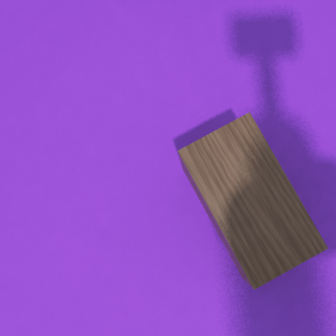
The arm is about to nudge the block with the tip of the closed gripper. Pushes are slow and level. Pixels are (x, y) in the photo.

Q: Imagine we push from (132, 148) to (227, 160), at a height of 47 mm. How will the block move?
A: It slides, and turns clockwise by about 30° (seen from above).
